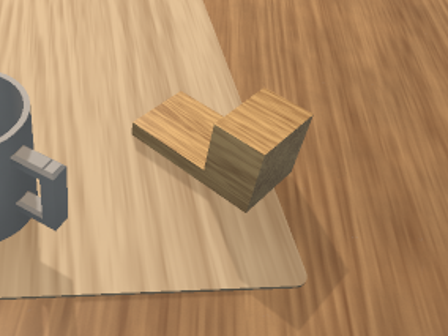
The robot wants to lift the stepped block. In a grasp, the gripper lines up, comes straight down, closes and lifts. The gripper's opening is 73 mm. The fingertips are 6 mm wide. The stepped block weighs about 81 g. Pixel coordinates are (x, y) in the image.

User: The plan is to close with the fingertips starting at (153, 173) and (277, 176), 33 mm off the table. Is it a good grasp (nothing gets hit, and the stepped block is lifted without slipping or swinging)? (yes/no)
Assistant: no
